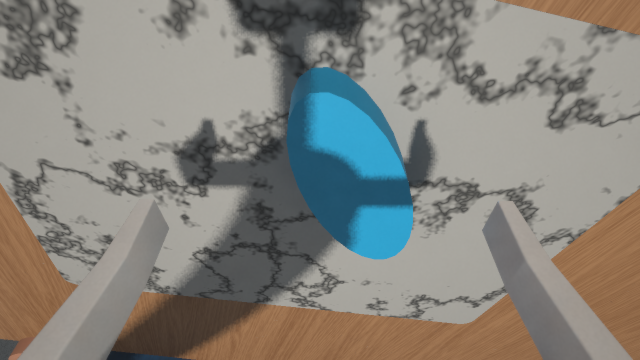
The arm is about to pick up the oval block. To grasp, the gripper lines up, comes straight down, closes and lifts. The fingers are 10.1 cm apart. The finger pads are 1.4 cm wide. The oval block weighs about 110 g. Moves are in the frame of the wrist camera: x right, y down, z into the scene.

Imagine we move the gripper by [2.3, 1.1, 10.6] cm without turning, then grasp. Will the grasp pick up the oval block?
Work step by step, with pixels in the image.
Open fingertips: [277, 214] and [440, 215]
Their height above the table: 1.0 cm
Way in: clear.
The fingers overlap it by 1.2 cm from their tips.
Width at the pads: 5.3 cm
Once gripped, the pads press on it about 15° from head-on.
Weight: about 110 g
Center of mass: [355, 181], 3.1 cm horizontally from the middle of where it's gripped
The pads can hold that.
Answer: Yes
